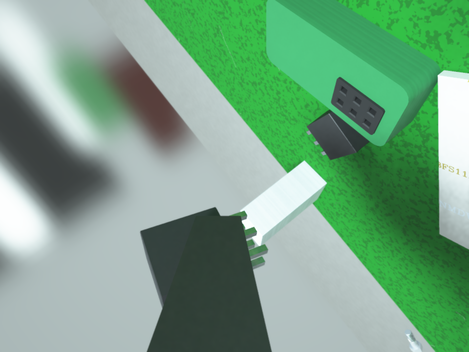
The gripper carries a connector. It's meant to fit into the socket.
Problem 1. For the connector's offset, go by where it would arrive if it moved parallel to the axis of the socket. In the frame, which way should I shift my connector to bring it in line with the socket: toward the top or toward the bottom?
top
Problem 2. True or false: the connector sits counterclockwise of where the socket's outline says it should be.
True.
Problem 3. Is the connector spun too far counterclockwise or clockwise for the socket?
Counterclockwise
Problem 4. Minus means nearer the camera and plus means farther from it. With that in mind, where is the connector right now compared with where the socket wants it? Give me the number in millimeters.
-6.7 mm
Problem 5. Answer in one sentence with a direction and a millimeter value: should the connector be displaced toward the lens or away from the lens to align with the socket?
It should be displaced 6.7 mm away from the lens.
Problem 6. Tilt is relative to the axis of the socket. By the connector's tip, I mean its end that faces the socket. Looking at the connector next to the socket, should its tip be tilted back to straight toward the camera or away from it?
Its tip should be tilted back toward the camera.
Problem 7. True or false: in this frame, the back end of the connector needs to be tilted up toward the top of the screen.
False
